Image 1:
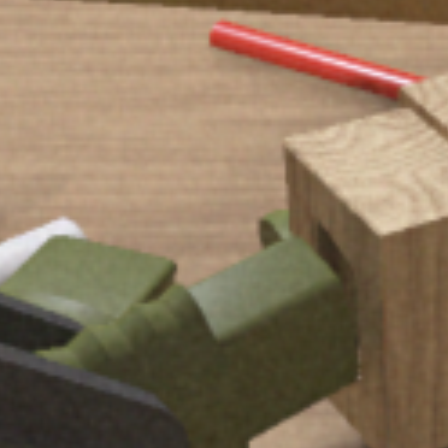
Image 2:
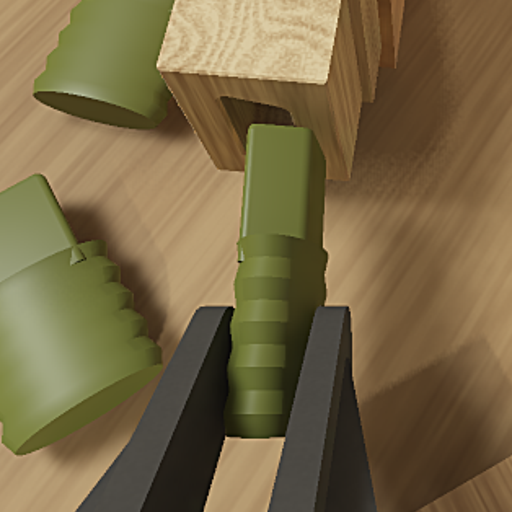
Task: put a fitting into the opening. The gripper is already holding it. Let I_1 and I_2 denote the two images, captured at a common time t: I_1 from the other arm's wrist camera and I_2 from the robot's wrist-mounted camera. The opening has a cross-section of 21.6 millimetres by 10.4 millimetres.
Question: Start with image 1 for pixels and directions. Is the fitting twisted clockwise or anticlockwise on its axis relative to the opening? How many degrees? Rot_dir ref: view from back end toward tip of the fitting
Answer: 0°

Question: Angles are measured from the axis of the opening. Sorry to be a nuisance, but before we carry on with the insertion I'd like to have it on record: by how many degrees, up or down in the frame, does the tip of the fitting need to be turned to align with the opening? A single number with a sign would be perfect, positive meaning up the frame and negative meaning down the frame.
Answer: -9°

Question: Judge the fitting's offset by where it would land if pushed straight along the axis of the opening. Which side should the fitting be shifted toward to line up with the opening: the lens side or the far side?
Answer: the far side

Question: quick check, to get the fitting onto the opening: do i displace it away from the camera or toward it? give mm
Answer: away from the camera, 6.9 mm
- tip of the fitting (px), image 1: [331, 314]
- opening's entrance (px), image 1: [336, 309]
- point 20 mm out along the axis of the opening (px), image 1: [188, 356]
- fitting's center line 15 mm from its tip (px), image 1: [225, 370]
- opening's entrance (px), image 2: [264, 132]
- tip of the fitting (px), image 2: [291, 144]
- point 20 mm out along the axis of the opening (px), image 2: [239, 250]
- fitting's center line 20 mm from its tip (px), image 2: [283, 273]
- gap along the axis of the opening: 0.36 cm
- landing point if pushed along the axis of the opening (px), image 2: [295, 124]
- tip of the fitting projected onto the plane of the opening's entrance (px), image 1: [357, 306]

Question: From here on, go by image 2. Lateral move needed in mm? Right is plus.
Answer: -4.5 mm

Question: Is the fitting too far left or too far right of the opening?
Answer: right
